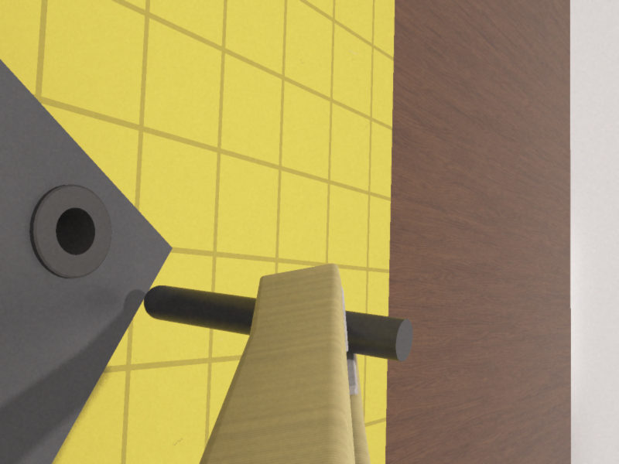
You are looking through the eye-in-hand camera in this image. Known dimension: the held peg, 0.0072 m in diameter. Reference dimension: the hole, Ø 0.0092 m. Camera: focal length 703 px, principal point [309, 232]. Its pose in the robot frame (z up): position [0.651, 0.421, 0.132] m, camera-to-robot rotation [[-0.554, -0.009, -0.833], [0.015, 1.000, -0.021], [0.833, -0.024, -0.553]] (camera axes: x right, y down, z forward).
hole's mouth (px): [76, 231]
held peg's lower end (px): [148, 300]
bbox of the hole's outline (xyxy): [55, 207, 95, 255]
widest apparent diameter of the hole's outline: 47 px
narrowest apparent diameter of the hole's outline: 39 px
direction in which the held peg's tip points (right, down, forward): [-0.86, -0.07, 0.51]
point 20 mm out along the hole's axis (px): [148, 228]
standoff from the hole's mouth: 4 mm
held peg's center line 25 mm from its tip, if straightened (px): [242, 304]
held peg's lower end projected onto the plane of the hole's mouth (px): [136, 299]
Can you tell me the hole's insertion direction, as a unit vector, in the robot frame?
[0.00, 0.00, -1.00]
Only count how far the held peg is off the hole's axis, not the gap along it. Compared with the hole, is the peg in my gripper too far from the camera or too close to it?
It's too far from the camera.
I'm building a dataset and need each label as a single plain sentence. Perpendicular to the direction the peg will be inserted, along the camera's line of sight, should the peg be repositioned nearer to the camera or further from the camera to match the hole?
It should be repositioned nearer to the camera.
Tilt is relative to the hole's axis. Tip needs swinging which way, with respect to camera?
Away from the camera.
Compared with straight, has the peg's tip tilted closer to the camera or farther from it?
Closer to the camera.
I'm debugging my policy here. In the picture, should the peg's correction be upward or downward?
Upward
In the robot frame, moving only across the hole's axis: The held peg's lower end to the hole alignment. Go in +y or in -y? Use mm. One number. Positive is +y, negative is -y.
-14
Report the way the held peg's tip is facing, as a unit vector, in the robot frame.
[0.05, -0.09, -0.99]
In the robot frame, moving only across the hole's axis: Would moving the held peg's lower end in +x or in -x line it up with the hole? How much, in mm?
15 mm +x
